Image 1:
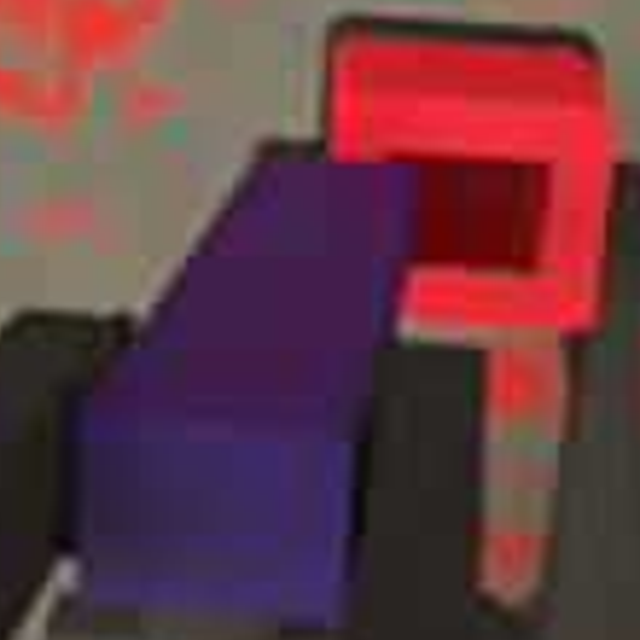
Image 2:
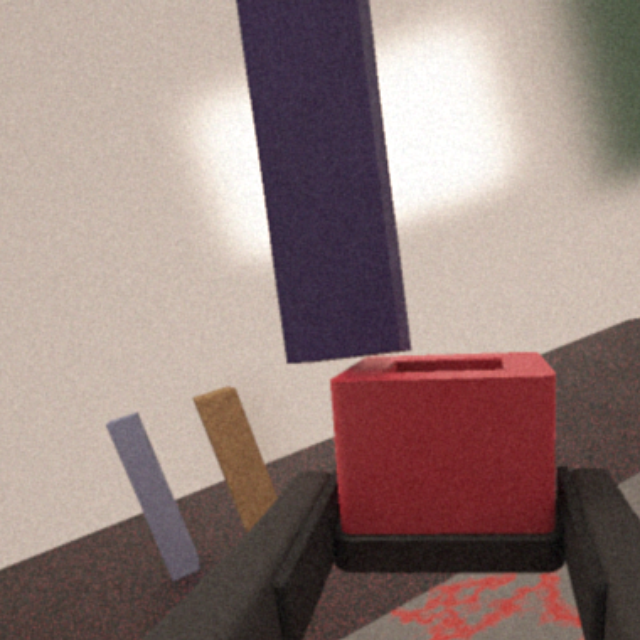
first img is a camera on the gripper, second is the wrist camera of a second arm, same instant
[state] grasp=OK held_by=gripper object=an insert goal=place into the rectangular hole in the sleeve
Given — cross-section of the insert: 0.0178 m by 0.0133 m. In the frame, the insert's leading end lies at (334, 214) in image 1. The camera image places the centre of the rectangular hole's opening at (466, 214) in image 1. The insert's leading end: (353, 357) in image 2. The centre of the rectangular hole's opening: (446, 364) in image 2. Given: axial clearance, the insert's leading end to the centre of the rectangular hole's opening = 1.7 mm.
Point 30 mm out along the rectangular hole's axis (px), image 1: (484, 325)
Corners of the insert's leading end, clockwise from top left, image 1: (259, 150), (416, 163), (408, 277), (253, 264)
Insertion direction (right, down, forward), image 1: [-0.06, -0.37, 0.93]
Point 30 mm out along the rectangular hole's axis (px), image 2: (438, 169)
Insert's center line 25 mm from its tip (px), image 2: (333, 202)
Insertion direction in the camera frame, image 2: [0.04, 0.98, 0.21]
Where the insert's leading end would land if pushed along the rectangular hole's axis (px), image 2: (354, 367)
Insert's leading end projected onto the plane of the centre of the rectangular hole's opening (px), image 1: (334, 208)
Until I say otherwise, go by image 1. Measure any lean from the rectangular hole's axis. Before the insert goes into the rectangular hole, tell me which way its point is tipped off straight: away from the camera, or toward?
Away
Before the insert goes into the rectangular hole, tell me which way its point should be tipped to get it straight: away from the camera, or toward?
Toward
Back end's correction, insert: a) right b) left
a
